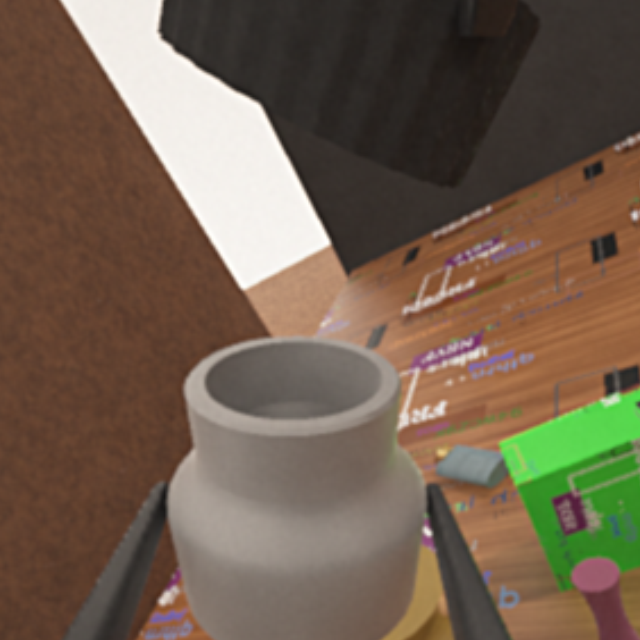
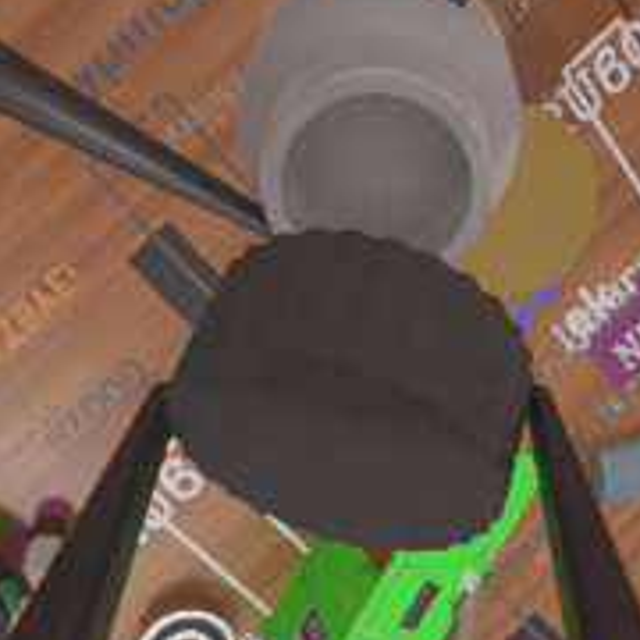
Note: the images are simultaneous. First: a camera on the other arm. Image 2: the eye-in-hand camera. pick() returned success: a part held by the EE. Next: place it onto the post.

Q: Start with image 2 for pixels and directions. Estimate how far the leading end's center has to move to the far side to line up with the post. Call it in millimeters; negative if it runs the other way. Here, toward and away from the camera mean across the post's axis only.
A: -6

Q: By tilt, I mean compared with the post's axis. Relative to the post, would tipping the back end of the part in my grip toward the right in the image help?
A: Yes

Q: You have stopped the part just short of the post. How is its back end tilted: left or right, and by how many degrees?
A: Left, 14°

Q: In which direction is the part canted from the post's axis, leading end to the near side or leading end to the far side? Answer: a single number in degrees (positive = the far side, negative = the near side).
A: -18
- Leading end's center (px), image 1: [320, 110]
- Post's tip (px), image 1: [293, 376]
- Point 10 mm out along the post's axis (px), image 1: [291, 317]
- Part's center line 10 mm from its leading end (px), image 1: [350, 17]
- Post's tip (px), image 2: [376, 191]
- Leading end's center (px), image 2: [372, 353]
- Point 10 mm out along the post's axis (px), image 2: [374, 219]
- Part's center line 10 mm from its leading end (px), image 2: [350, 413]
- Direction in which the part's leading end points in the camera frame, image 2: [0.26, -0.81, 0.52]
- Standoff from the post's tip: 37 mm
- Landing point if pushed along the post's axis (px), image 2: [378, 225]
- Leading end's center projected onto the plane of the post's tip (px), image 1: [321, 367]

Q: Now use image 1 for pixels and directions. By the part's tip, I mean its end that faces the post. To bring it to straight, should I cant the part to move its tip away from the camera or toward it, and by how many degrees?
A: Tip toward the camera, 4°

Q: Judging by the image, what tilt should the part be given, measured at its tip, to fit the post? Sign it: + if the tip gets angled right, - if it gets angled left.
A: 22°

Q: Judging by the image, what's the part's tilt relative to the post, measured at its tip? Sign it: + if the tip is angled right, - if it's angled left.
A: -22°

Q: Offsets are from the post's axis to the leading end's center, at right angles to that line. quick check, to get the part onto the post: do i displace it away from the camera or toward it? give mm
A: toward the camera, 3 mm
